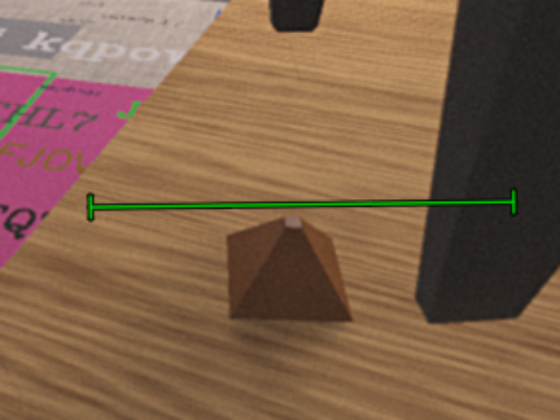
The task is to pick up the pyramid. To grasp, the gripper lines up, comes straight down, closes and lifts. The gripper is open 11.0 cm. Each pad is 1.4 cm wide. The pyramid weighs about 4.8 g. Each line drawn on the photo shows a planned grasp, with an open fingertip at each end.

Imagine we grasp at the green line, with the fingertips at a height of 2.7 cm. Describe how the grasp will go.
The fingers miss it, and close on air.
